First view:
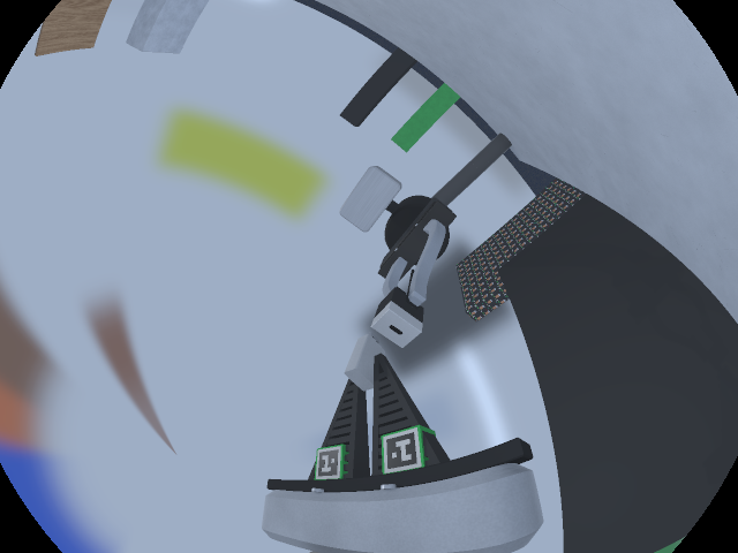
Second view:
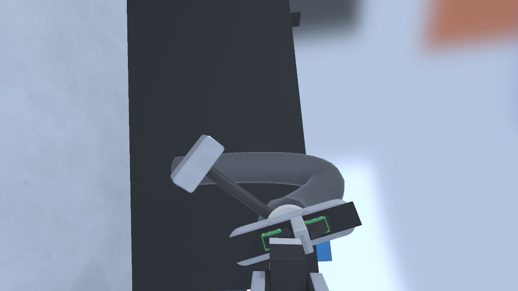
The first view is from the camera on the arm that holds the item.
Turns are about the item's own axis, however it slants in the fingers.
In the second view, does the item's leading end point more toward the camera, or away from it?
Toward
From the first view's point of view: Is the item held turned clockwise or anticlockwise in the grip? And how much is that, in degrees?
Clockwise, 1°
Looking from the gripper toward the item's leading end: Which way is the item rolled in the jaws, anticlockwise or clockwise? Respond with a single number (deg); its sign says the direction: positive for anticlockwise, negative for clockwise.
-1
